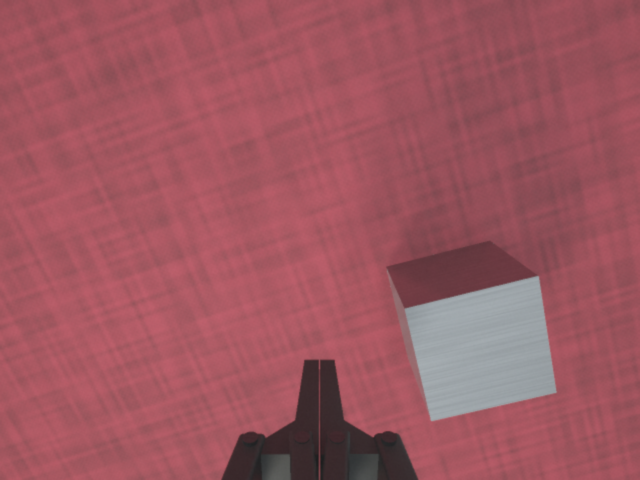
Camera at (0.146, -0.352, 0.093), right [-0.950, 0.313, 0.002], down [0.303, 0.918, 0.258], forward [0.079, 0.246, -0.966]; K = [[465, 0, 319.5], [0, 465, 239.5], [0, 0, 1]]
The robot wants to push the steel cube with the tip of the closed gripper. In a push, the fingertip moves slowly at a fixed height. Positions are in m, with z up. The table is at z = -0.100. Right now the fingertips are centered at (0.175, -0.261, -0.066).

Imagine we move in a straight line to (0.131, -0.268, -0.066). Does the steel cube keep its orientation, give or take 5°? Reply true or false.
false

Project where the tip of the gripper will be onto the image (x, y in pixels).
(426, 325)

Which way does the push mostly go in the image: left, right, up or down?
right

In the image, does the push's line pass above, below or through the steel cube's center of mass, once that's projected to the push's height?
Above it

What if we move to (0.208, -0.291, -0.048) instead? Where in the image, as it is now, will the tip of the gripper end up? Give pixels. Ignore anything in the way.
(198, 353)
